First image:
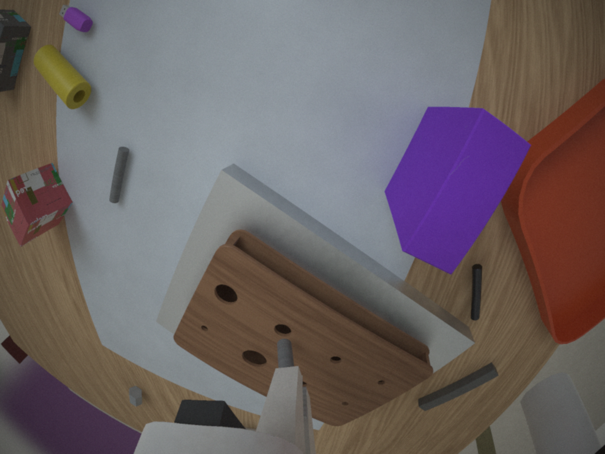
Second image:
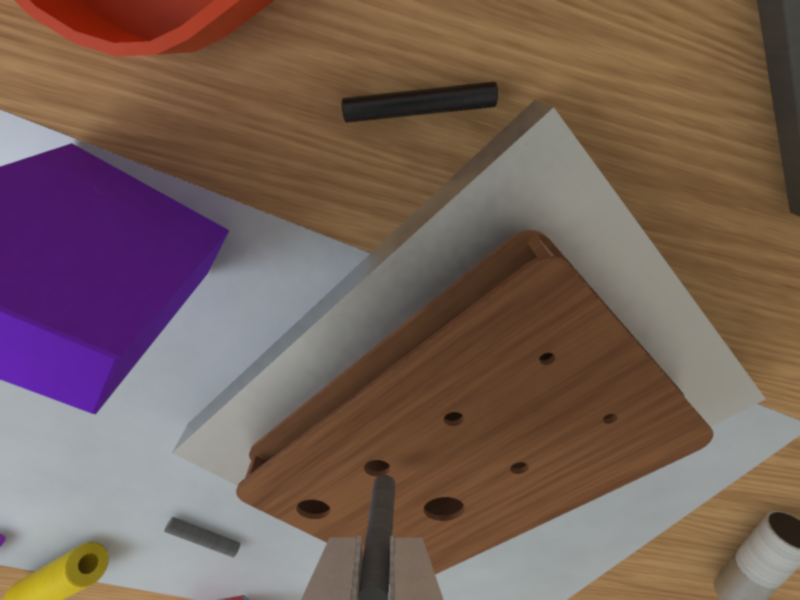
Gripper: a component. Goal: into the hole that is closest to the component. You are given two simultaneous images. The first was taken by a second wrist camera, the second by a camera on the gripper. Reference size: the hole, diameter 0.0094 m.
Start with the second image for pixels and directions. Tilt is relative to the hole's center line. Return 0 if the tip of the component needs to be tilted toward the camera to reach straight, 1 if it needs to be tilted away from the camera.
0
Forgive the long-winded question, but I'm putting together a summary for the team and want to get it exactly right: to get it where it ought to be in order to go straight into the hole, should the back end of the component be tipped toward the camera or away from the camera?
Away
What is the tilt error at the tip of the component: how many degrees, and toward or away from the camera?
17° away from the camera
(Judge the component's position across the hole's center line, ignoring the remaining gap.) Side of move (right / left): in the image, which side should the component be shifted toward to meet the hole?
Left
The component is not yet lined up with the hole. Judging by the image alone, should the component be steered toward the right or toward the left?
Toward the left
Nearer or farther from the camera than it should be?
nearer
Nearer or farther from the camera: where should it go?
farther
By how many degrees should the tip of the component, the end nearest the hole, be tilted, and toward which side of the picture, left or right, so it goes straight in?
3° to the left
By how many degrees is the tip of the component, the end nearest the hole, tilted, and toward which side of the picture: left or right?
3° to the right
